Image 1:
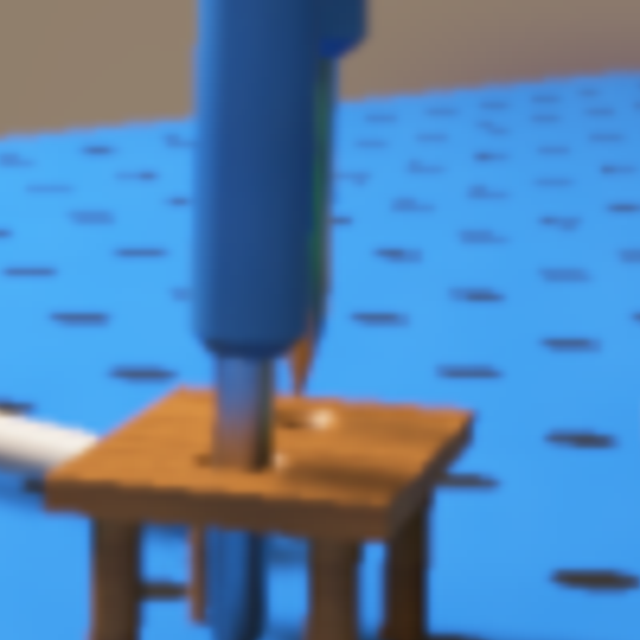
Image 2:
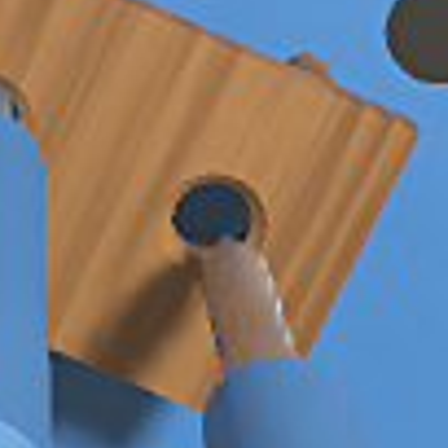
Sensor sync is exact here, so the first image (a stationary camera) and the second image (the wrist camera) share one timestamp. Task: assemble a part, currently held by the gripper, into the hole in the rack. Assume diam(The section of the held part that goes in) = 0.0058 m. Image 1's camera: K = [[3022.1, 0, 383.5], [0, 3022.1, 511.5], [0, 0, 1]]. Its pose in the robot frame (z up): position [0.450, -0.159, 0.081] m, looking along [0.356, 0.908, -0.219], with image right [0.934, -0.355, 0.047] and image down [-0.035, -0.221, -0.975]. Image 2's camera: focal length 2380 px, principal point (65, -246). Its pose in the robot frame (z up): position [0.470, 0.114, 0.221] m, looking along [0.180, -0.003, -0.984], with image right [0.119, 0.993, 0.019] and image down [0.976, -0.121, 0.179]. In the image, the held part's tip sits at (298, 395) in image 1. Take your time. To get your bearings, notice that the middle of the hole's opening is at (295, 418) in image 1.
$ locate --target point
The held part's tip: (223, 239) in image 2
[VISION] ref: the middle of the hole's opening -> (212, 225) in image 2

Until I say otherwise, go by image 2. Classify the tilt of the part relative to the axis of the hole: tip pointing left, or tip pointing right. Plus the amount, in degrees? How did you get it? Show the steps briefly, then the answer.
Tip at (223, 239)
30 mm back along its center line: (268, 391)
If it were straight, that would be at (258, 392)
The difference has a component of 10.2 px right
At about 13.47 px/mm, that's 10.2 / 13.47 = 0.8 mm
Its tail end leans asin(0.8 / 30) = 2° that way, so its tip points left
Final answer: left, 2°
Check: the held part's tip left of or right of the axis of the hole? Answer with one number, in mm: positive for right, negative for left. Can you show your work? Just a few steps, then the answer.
Tip at (223, 239), hole at (212, 225)
Gap along the axis ≈ 2.2 mm
Pushed straight in, it lands at (221, 229)
Its miss has a component of 7.8 px right
Scale that way ≈ 11.42 px/mm
Offset = 7.8 / 11.42 = 0.7 mm
Final answer: 0.7
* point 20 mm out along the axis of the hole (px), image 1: (303, 219)
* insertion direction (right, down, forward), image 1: [-0.05, 0.97, 0.22]
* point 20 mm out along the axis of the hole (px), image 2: (233, 319)
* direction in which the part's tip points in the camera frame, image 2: [-0.04, -0.18, 0.98]
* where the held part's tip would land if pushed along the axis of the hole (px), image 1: (297, 417)
